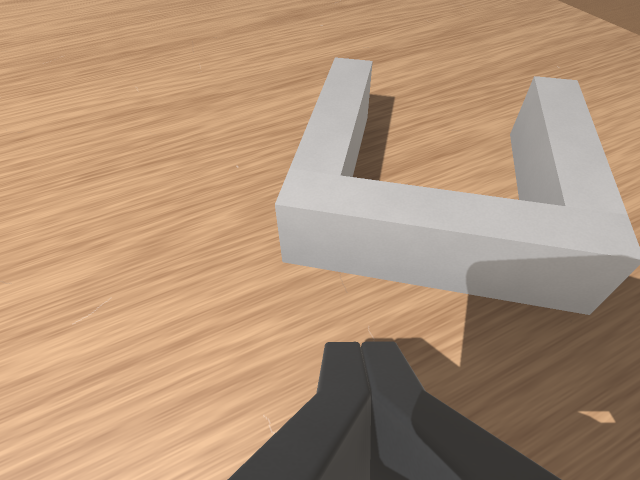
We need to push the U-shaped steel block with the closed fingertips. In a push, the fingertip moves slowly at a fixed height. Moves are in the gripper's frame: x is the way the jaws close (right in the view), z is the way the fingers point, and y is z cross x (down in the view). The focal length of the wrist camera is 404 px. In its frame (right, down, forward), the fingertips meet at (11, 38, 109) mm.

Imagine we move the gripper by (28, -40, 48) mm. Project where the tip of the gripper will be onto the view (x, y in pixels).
(424, 213)

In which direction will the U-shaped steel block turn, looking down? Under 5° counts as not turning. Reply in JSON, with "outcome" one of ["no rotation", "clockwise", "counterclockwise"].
{"outcome": "no rotation"}
